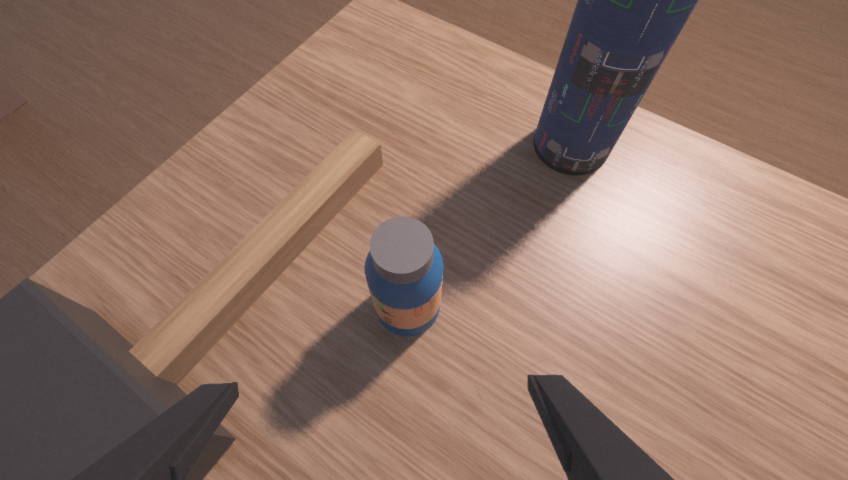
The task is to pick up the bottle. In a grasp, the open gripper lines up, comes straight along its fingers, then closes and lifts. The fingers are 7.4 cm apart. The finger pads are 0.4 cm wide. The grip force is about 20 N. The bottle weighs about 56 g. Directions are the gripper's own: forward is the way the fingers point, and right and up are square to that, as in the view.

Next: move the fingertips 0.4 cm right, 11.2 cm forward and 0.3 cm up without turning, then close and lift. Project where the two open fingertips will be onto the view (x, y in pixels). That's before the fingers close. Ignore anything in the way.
[333, 261] and [482, 258]

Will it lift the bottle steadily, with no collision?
Yes
